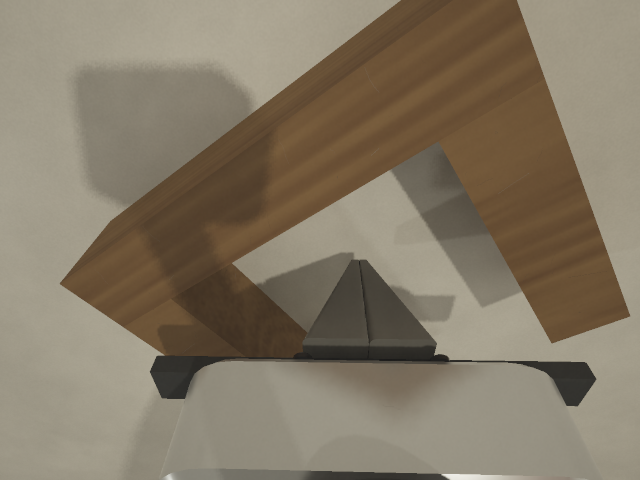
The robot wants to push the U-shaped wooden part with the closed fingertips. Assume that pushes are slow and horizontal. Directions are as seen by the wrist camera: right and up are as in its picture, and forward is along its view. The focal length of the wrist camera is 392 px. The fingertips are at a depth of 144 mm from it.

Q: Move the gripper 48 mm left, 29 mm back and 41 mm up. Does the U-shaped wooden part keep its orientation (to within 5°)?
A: Yes

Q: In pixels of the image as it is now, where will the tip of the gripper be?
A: (204, 136)

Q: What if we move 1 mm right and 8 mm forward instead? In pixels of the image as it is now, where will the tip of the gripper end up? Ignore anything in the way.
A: (359, 265)

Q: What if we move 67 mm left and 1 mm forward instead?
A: (177, 266)
